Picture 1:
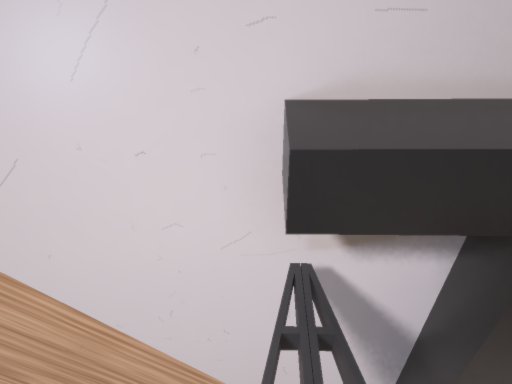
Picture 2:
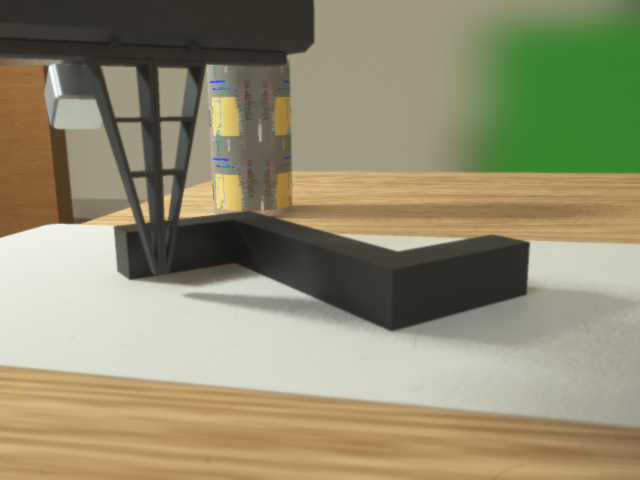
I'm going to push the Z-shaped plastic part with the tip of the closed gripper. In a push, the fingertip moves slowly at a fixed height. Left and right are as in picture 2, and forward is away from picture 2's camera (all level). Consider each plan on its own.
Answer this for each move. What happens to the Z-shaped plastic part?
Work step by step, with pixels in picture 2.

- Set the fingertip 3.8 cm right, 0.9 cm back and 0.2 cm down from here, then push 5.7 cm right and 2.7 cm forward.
Center of mass: (305, 258)
Path: (239, 282) to (360, 266)
Looking along the push, its line passes 0.8 cm right of the center of mass.
Pushing on the right turns it counterclockwise.
Answer: It slides, and turns counterclockwise by about 10° (seen from above).

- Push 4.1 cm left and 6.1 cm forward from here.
Center of mass: (305, 258)
Path: (160, 273) to (115, 245)
Looking along the push, its line passes 6.3 cm left of the center of mass.
Pushing on the left turns it clockwise.
Answer: It slides, and turns clockwise by about 15° (seen from above).

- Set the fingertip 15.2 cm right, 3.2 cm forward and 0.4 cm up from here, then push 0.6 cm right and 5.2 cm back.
Center of mass: (305, 258)
Path: (469, 246) to (513, 273)
Looking along the push, its line passes 8.6 cm left of the center of mass.
Pushing on the left turns it clockwise.
Answer: It slides, and turns clockwise by about 15° (seen from above).

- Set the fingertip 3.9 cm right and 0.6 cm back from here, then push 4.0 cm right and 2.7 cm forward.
Center of mass: (305, 258)
Path: (242, 275) to (328, 260)
Looking along the push, its line passes 0.1 cm right of the center of mass.
That leaves almost no lever to turn it.
Answer: It slides along with almost no turn.

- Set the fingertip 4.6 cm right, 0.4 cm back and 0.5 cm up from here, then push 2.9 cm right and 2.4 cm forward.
Center of mass: (305, 258)
Path: (258, 263) to (321, 250)
The line of the push goes through the center of mass.
That leaves almost no lever to turn it.
Answer: It slides along with almost no turn.

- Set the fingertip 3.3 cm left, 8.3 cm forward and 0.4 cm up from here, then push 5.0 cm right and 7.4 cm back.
Center of mass: (305, 258)
Path: (139, 230) to (199, 259)
Looking along the push, its line passes 4.4 cm right of the center of mass.
Pushing on the right turns it counterclockwise.
Answer: It slides, and turns counterclockwise by about 15° (seen from above).

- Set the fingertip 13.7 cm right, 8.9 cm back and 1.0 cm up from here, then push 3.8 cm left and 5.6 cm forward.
Center of mass: (305, 258)
Path: (515, 309) to (380, 267)
Looking along the push, its line passes 0.1 cm right of the center of mass.
That leaves almost no lever to turn it.
Answer: It slides along with almost no turn.

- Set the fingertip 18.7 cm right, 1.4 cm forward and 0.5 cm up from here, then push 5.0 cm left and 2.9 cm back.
Center of mass: (305, 258)
Path: (552, 250) to (462, 266)
Looking along the push, its line passes 6.0 cm left of the center of mass.
Pushing on the left turns it clockwise.
Answer: It slides, and turns clockwise by about 10° (seen from above).
